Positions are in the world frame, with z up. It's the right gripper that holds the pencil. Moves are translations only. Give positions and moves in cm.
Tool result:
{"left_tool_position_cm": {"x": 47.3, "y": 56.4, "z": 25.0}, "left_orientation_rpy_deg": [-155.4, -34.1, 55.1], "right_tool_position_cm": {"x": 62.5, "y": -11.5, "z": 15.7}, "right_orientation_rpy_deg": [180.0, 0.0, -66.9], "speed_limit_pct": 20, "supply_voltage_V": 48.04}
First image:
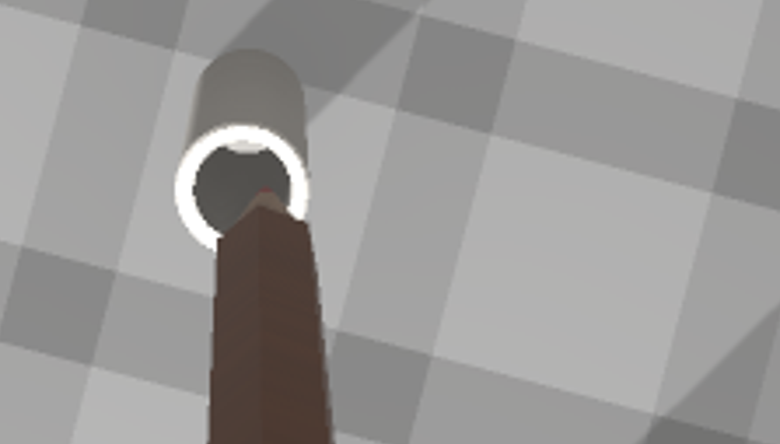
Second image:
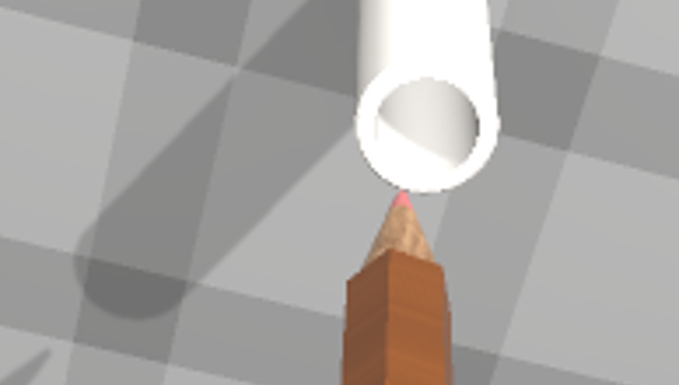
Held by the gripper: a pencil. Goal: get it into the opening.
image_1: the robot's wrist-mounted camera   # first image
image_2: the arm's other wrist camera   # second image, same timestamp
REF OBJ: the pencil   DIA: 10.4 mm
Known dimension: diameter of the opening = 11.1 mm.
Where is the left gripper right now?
{"x": 47.3, "y": 56.4, "z": 25.0}
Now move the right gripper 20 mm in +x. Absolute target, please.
{"x": 64.5, "y": -11.5, "z": 15.7}
